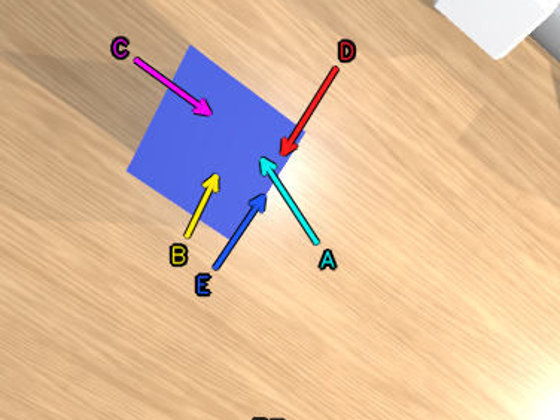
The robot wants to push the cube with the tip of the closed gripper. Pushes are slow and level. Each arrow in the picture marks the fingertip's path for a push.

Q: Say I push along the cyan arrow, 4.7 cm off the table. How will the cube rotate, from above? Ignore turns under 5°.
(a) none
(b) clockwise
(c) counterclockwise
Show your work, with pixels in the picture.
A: The push goes from (316, 242) to (262, 160).
In the picture, it goes mostly up.
The center of mass is at (222, 154). Projected to the push's height, it's at (218, 153).
The push's line passes right of the center of mass.
Pushing up, right of the center of mass, turns it counterclockwise.
Answer: c
